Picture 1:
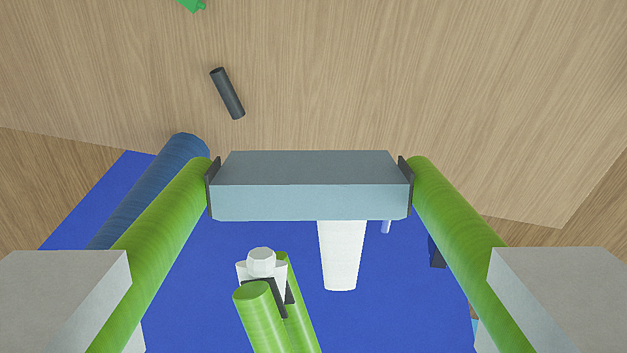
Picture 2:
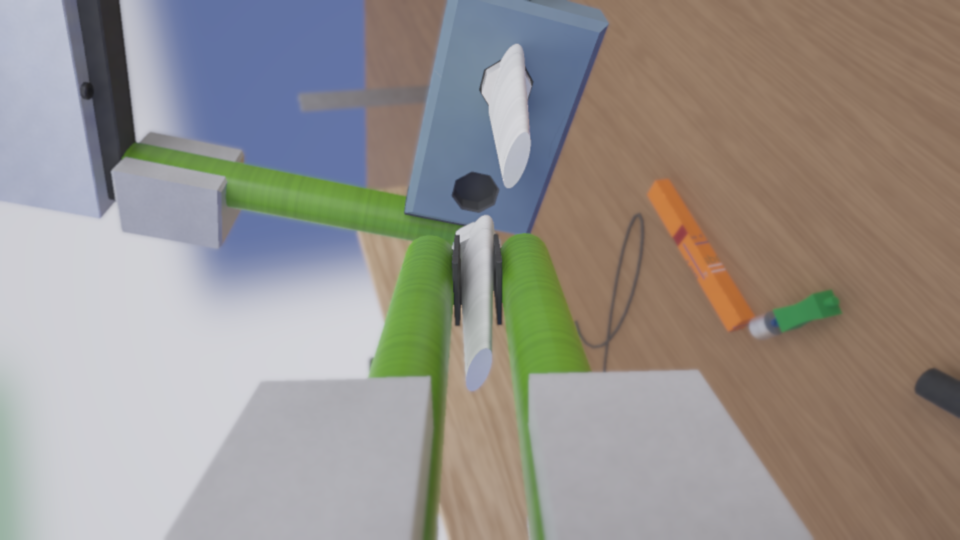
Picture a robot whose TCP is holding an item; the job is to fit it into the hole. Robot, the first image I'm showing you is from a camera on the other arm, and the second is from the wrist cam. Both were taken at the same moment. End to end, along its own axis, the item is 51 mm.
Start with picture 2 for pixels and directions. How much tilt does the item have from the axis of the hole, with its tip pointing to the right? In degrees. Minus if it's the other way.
0
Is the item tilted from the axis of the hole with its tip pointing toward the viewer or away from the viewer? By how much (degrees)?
0°
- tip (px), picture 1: (260, 253)
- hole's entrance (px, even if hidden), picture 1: (257, 201)
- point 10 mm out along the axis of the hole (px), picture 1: (258, 222)
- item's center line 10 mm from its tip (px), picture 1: (262, 271)
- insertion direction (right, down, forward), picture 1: [0.00, -0.94, -0.35]
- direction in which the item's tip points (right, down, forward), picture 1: [0.00, -0.94, -0.35]
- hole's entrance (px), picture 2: (475, 192)
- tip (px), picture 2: (476, 238)
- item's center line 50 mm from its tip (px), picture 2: (478, 368)
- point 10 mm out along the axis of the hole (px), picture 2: (475, 209)
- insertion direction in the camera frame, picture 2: [-0.02, -0.62, 0.78]
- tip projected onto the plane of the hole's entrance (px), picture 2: (475, 192)
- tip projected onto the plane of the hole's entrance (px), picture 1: (258, 201)
